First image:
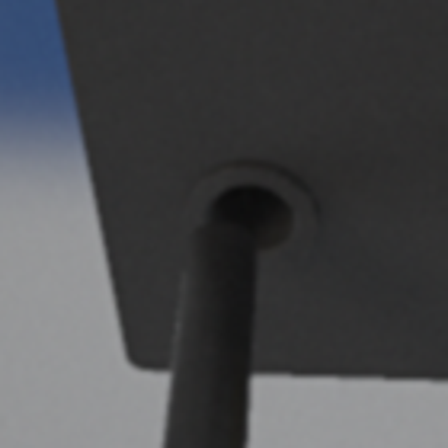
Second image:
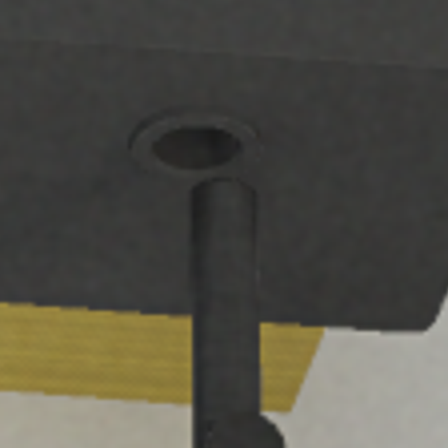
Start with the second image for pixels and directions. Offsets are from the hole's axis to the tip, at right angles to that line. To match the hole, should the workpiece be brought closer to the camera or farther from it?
Farther
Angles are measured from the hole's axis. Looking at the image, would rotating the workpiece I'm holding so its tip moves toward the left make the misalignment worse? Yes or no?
No
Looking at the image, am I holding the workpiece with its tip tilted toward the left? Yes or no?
No
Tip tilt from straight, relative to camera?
3° toward the camera.
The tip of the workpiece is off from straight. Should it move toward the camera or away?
away
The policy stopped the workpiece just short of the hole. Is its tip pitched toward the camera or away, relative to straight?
Its tip is pitched toward the camera.
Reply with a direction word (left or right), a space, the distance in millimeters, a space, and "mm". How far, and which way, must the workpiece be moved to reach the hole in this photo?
left 4.3 mm
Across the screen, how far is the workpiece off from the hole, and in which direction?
4.3 mm to the right
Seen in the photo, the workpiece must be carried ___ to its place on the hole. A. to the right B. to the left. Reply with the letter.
B
